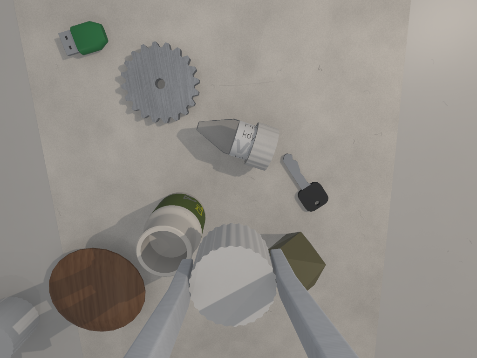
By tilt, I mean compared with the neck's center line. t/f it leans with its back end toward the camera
true
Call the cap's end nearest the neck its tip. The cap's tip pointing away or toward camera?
away
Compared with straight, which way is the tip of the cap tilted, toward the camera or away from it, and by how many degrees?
Away from the camera, 3°
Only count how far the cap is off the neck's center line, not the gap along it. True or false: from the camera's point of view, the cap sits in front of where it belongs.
True
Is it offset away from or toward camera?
Toward
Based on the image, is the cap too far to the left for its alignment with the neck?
No
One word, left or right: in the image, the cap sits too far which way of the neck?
right
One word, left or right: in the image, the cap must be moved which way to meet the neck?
left
